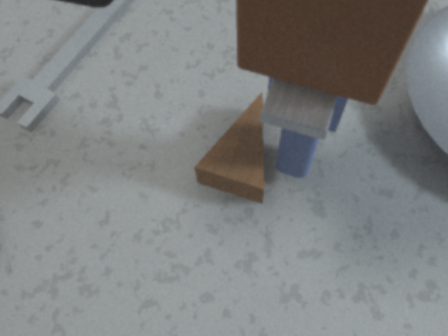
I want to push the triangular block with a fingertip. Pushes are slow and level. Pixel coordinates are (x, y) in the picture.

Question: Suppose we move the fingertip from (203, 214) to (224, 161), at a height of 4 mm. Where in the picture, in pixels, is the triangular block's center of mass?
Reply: (240, 156)

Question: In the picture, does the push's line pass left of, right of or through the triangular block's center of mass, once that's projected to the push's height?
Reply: Left of it

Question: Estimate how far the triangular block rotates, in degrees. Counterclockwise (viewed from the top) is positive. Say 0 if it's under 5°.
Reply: -20
